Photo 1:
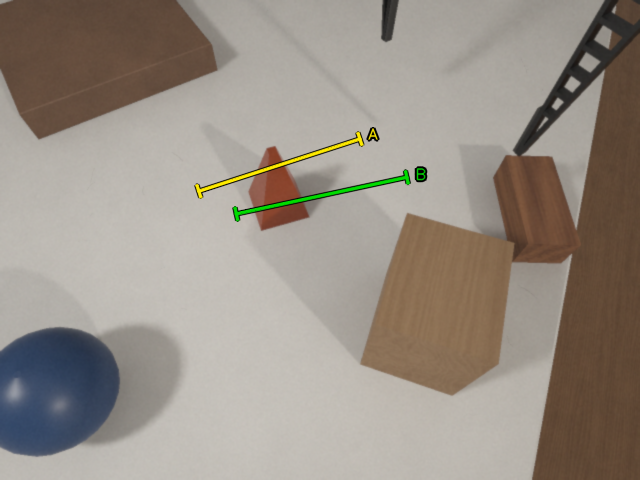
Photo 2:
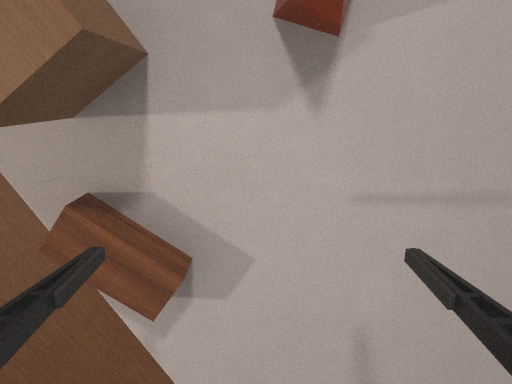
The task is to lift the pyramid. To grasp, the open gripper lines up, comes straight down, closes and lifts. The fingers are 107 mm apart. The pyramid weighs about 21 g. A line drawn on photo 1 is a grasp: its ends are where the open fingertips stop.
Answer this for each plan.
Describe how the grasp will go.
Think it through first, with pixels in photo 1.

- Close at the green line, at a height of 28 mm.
Open fingertips: (236, 213) and (406, 177)
Way in: clear.
Between the pads: nothing. They close 8 mm to the side of it.
Answer: The fingers miss it, and close on air.
